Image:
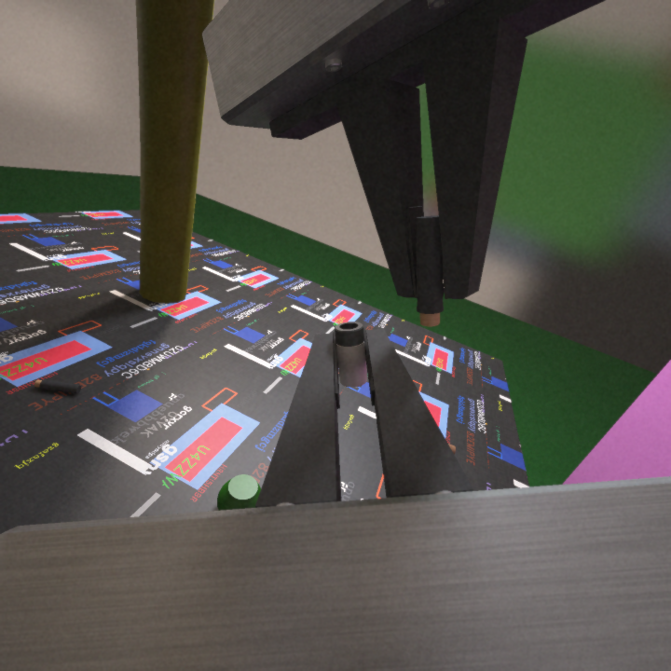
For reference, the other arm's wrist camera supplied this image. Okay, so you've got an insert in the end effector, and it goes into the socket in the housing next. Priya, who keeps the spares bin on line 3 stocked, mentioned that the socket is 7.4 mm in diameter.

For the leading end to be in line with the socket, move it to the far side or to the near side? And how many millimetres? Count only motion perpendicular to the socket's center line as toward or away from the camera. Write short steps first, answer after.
Leading end at (429, 323), socket at (348, 326)
Gap along the axis ≈ 0.2 mm
Pushed straight in, it lands at (429, 323)
Its miss has a component of 1.3 px to the near side
Scale that way ≈ 0.92 px/mm
Offset = 1.3 / 0.92 = 1.4 mm
=> 1.4 mm to the far side
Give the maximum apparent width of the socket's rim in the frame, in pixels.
19
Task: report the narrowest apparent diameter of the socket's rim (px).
6
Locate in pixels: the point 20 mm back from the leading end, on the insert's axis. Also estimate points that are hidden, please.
(430, 269)
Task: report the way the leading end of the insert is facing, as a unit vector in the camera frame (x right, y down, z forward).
[0.09, 0.93, 0.36]
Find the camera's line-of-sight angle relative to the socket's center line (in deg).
70
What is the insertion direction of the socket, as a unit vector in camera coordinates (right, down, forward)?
[0.09, 0.93, 0.37]
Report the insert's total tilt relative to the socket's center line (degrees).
0
